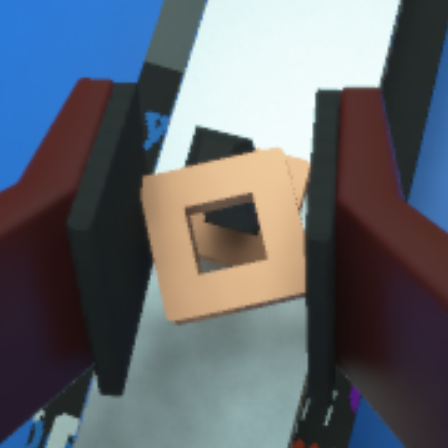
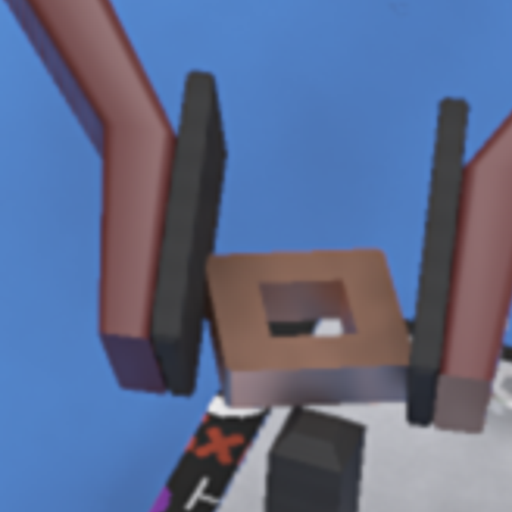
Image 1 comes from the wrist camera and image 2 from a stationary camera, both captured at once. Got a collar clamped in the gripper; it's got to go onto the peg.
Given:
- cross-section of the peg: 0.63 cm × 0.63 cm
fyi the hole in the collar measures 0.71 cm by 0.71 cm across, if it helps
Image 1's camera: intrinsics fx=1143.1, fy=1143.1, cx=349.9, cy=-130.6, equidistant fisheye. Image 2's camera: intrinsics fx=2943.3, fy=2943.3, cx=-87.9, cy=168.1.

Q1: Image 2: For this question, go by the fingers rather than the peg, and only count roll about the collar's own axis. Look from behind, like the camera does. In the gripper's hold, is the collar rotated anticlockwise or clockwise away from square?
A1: It's rotated anticlockwise by 15 degrees.
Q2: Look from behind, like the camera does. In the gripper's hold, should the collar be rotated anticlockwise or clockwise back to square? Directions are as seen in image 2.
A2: It should be rotated clockwise by 15 degrees.
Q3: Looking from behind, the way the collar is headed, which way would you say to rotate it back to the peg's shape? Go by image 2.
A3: Clockwise.
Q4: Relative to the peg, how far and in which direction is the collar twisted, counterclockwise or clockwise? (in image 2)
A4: It's twisted 28° counterclockwise.
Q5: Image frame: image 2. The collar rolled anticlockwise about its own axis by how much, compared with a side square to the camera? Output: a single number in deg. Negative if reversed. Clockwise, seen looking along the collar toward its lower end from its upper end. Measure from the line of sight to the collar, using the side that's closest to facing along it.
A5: 12
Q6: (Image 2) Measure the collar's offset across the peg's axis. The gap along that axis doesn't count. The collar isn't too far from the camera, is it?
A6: Yes, it is.
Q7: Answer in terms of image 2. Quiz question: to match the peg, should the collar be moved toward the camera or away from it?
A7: Toward it
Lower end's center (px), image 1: [230, 240]
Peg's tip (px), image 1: [214, 155]
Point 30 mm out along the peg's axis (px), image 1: [170, 65]
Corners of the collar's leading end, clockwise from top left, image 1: [145, 186], [285, 155], [319, 294], [173, 326]
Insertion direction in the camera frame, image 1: [0.01, 0.48, 0.88]
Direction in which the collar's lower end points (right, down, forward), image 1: [0.02, 0.47, 0.88]
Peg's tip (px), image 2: [318, 424]
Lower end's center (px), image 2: [303, 347]
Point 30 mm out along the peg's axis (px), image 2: [343, 119]
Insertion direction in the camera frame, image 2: [0.02, 0.81, 0.59]
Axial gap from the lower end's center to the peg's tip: 0.2 mm
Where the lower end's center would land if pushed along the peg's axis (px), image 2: [303, 350]
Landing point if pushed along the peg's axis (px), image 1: [230, 240]
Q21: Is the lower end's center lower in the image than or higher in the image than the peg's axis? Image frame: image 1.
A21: Lower
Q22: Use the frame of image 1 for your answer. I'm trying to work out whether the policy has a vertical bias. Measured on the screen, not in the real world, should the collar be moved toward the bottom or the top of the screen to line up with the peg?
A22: Top
